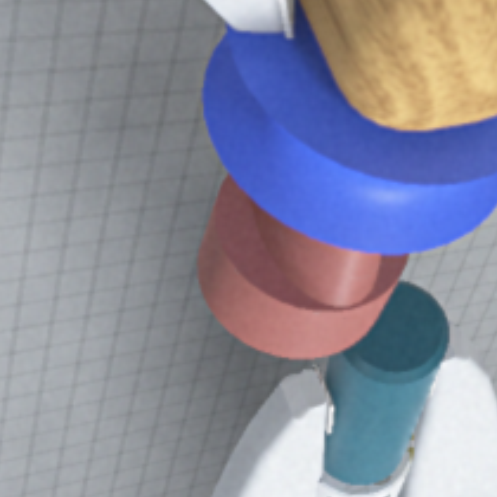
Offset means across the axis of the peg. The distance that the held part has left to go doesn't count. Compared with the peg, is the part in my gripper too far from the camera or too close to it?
It's too close to the camera.
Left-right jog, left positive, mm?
-16.9 mm
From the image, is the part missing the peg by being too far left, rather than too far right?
Yes
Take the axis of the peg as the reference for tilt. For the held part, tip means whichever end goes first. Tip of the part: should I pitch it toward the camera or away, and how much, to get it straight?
Away, 8°
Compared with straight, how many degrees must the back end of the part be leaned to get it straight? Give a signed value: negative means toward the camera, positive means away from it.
-8°
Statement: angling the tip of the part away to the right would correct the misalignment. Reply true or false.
true
